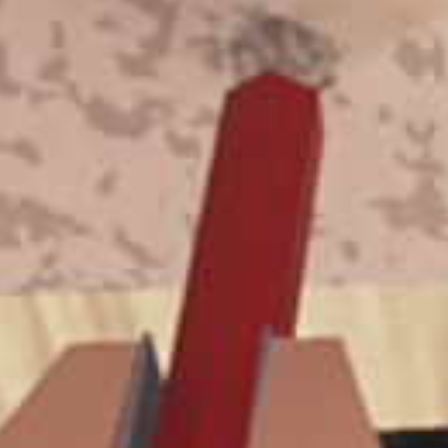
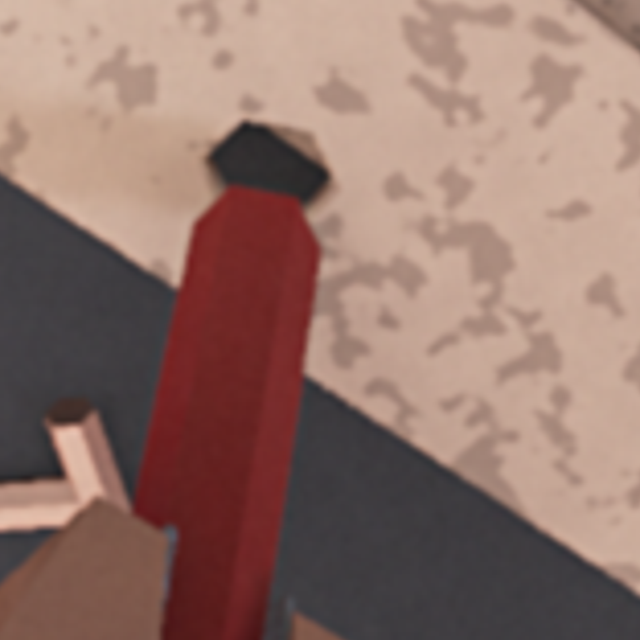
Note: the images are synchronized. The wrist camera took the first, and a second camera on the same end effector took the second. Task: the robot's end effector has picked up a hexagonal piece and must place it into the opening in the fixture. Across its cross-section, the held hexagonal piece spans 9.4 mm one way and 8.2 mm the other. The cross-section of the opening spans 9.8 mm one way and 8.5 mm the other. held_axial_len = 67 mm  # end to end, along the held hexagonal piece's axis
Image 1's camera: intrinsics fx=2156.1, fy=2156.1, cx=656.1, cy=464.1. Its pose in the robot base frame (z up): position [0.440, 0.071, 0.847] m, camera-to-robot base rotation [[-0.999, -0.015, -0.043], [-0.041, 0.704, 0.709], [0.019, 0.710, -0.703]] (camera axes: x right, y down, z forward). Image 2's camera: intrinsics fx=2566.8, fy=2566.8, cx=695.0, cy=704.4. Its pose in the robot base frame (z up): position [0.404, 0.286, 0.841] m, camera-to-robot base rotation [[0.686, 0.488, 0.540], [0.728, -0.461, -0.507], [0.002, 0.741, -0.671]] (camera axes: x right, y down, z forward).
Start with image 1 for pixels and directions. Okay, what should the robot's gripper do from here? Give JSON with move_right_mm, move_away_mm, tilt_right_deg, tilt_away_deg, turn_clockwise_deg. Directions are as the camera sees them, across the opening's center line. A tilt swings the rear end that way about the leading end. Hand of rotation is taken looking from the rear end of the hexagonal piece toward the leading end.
{"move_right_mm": 0.0, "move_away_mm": 0.0, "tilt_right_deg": 0, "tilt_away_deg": 0, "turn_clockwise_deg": 0}
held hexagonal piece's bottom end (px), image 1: [275, 112]
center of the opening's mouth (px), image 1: [283, 64]
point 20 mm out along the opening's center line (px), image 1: [259, 204]
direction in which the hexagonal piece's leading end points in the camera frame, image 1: [-0.02, -0.71, 0.70]
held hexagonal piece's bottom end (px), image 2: [257, 236]
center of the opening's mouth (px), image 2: [269, 175]
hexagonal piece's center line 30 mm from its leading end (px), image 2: [205, 525]
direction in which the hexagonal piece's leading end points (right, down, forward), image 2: [0.00, -0.74, 0.67]
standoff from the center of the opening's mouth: 7.3 mm
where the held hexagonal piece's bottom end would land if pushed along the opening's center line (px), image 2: [268, 176]
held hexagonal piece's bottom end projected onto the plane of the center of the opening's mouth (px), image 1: [283, 64]
